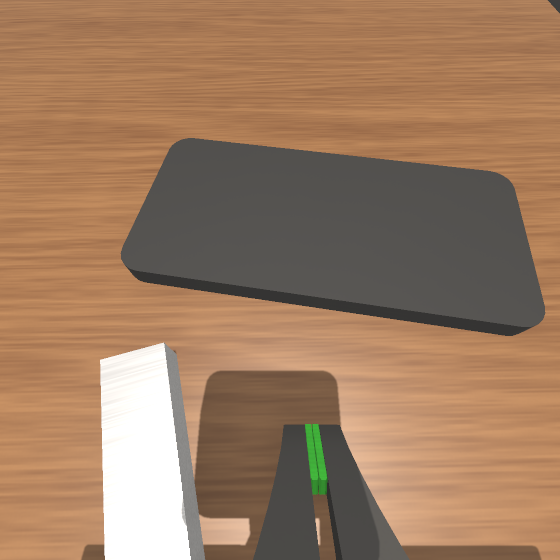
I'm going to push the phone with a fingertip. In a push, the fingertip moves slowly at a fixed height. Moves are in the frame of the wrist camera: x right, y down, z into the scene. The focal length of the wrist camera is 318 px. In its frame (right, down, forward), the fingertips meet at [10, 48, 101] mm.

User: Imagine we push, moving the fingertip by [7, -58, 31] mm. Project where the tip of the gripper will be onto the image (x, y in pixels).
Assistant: [320, 256]

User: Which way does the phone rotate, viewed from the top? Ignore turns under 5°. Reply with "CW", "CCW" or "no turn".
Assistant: no turn
